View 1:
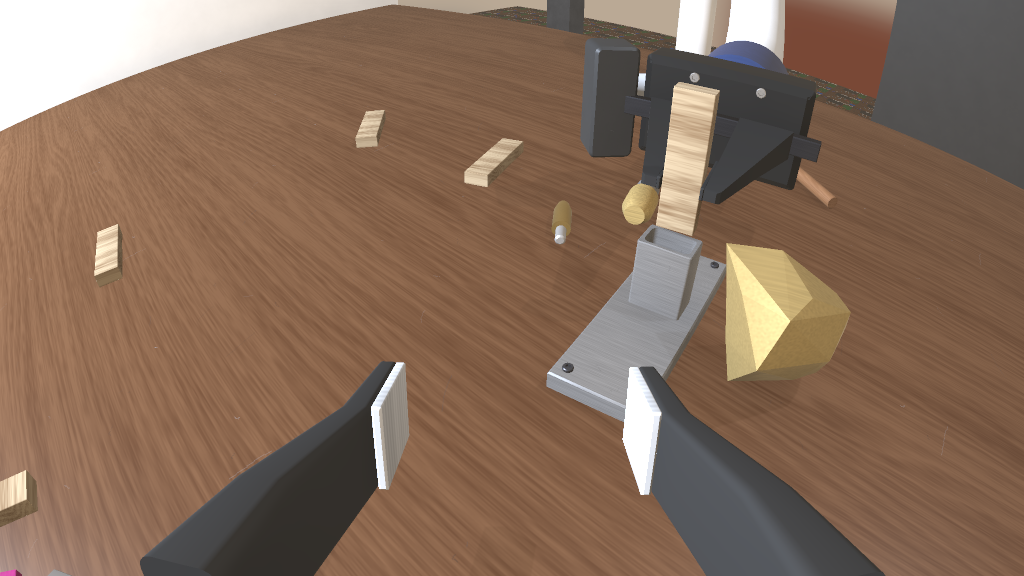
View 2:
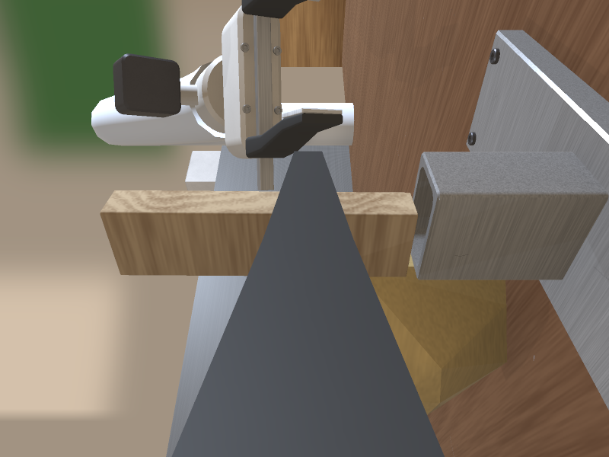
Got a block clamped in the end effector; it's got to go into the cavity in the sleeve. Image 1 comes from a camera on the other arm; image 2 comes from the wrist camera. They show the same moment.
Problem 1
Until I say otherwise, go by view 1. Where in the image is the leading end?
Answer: (676, 226)

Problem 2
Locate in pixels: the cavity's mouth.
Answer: (670, 240)

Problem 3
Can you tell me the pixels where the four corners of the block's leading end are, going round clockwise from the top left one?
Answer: (661, 217), (697, 227), (692, 236), (655, 225)

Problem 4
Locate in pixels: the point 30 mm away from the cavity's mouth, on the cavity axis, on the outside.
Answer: (682, 172)

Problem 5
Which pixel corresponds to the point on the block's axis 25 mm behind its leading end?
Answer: (685, 170)

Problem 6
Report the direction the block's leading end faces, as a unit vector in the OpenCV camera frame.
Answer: [0.01, 0.80, 0.60]

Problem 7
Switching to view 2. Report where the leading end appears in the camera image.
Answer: (408, 235)

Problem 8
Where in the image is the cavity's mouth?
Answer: (419, 217)

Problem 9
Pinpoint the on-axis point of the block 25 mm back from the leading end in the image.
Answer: (282, 234)

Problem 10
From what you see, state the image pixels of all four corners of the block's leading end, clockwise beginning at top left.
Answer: (410, 191), (418, 215), (406, 278), (399, 252)

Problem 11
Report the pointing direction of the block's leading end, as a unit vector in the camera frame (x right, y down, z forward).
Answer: [1.00, 0.01, 0.01]

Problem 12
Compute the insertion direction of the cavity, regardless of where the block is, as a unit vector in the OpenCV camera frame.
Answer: [1.00, 0.00, 0.00]

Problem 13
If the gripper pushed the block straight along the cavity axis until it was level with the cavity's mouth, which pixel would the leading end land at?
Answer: (425, 235)

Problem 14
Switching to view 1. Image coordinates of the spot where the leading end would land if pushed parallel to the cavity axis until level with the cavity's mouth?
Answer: (675, 233)

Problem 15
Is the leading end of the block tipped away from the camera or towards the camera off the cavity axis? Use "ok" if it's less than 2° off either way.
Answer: ok

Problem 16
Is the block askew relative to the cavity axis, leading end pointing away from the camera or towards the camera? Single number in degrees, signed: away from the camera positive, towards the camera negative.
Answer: 0

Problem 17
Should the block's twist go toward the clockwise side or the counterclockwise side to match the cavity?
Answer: clockwise

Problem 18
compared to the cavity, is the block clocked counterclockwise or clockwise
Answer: counterclockwise

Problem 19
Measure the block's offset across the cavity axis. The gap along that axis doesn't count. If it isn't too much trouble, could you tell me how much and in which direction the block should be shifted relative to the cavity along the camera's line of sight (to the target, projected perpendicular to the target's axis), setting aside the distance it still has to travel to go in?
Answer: 6 mm toward the camera

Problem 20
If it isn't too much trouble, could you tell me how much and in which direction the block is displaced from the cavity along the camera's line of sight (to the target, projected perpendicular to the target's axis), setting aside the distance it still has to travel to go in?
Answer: 6 mm away from the camera

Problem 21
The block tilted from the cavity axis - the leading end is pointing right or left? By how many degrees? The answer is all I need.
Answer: 1° right
